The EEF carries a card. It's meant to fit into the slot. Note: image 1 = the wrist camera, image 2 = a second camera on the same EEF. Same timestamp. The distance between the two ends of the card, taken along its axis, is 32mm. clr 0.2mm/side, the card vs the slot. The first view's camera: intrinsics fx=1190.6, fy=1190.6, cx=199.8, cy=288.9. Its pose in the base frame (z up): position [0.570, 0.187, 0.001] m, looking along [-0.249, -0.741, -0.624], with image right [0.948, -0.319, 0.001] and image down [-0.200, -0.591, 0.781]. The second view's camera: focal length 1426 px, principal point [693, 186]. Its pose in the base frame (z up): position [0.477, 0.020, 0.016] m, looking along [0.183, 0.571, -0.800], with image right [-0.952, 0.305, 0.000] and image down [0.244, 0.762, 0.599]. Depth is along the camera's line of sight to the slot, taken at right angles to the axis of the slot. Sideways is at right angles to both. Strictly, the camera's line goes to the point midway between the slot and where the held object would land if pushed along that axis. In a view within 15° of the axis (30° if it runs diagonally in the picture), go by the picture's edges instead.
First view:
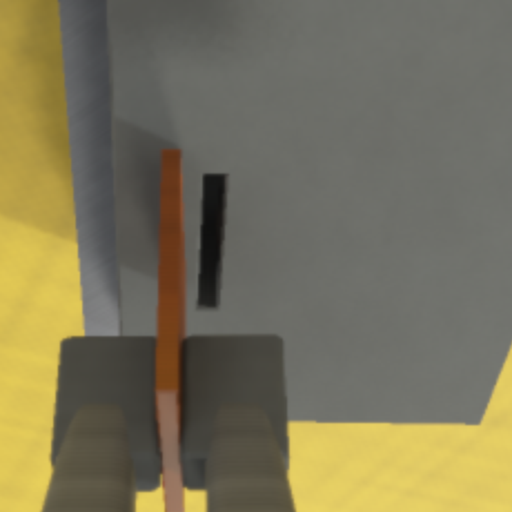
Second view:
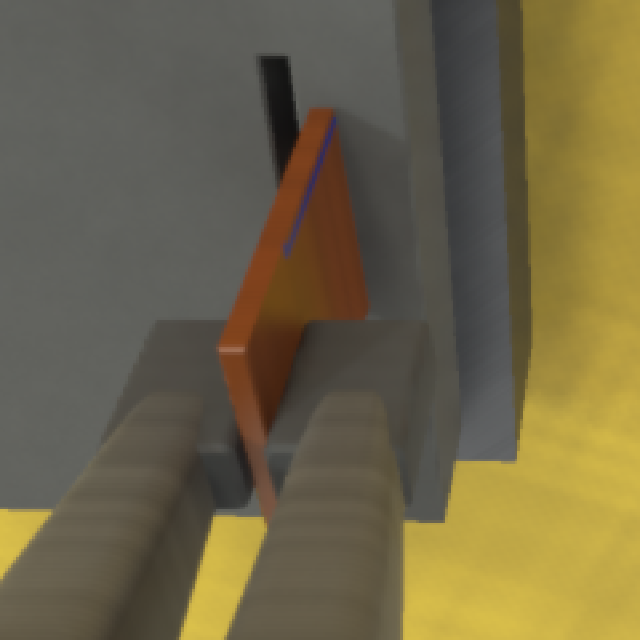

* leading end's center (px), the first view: [174, 221]
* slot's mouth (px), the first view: [210, 246]
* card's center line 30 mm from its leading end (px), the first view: [171, 442]
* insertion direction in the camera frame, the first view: [0.00, -0.78, 0.62]
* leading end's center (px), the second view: [341, 210]
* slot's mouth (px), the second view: [290, 169]
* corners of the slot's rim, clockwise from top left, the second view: [259, 57], [287, 58], [318, 269], [293, 268]
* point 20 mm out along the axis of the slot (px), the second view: [235, 312]
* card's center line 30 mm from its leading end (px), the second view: [266, 443]
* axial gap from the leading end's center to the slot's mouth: 0.1 mm
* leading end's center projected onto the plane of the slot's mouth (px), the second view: [342, 209]
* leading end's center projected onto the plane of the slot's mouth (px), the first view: [174, 220]
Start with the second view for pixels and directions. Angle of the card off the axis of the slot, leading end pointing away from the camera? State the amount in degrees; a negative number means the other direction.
0
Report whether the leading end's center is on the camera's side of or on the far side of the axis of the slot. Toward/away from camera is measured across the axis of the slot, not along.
far side
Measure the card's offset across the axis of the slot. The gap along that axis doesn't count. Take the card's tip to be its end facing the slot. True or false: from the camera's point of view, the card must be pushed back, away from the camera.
False
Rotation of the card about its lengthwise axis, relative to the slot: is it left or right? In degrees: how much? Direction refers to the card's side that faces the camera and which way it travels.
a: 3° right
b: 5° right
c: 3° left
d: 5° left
c
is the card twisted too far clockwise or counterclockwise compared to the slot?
counterclockwise
